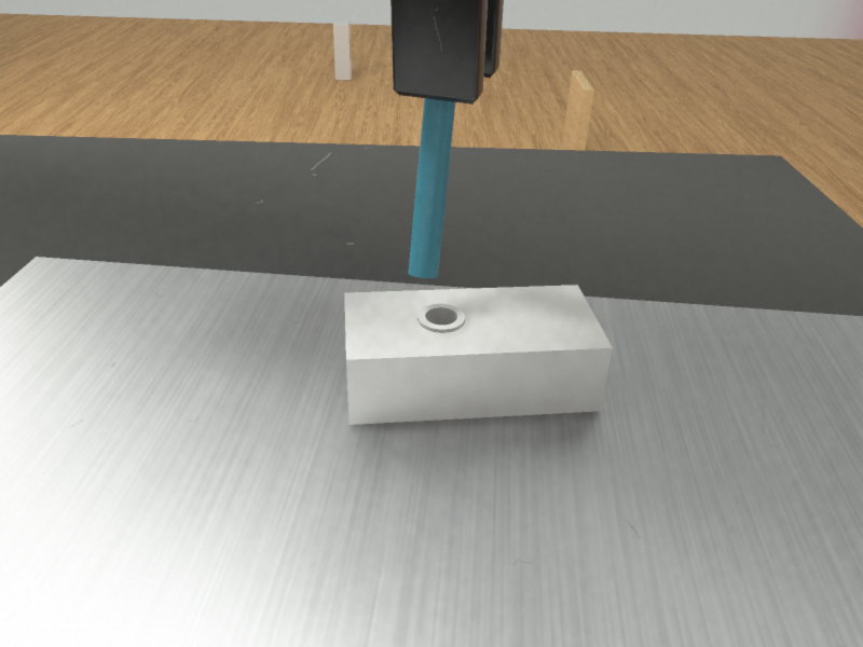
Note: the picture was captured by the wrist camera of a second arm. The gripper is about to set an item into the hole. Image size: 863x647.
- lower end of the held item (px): x=423, y=274
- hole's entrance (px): x=441, y=316
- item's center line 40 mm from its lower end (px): x=436, y=136
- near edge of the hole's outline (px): x=441, y=325
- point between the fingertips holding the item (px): x=448, y=83
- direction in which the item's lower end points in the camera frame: [-0.10, 0.95, 0.28]
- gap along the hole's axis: 11.6 mm
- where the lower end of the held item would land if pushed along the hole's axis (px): x=422, y=307
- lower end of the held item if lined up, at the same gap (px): x=442, y=283

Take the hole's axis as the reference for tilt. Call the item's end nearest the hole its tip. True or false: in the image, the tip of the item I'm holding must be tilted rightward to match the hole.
True

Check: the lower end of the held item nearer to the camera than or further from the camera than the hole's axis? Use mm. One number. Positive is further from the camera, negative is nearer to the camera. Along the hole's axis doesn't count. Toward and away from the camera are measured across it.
+4.6

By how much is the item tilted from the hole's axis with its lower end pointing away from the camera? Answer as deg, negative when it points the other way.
-17
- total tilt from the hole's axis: 18°
